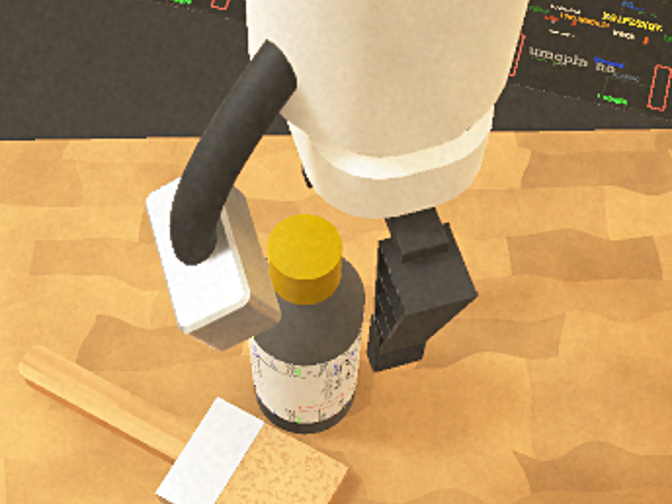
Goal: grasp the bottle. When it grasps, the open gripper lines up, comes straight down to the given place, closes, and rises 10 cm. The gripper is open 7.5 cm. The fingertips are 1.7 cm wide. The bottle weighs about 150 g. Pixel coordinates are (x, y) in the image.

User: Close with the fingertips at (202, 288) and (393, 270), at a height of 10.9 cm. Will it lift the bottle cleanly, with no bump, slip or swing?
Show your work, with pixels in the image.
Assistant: Way in: clear.
The fingers overlap it by 2.2 cm from their tips.
Width at the pads: 2.8 cm
Once gripped, the pads press on it about 15° from head-on.
Weight: about 150 g
Center of mass: (305, 336), 0.1 cm horizontally from the middle of where it's gripped
The pads can hold that.
Answer: Yes.
